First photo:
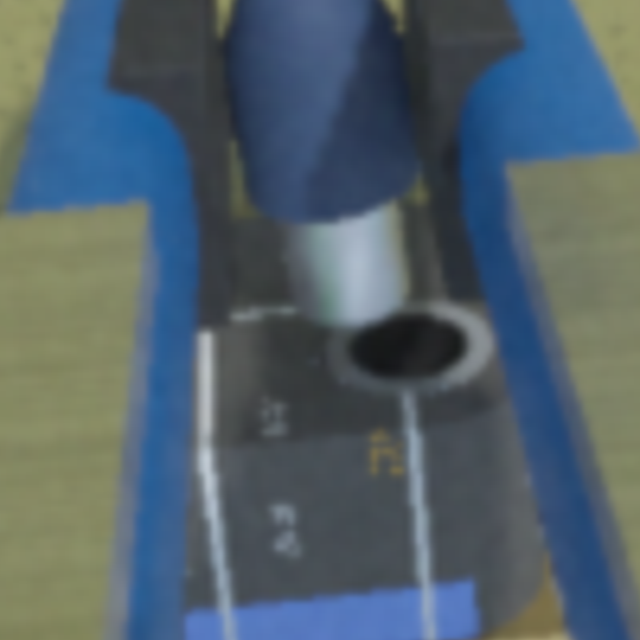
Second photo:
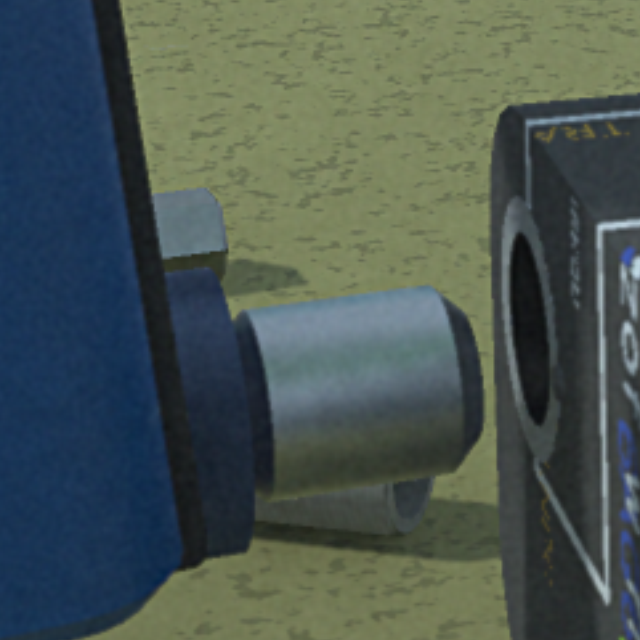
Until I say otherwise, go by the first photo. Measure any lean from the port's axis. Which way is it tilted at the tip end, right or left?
right
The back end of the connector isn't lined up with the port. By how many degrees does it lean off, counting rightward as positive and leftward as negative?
-3°
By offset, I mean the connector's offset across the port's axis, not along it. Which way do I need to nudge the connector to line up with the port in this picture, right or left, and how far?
Right, 4.8 mm
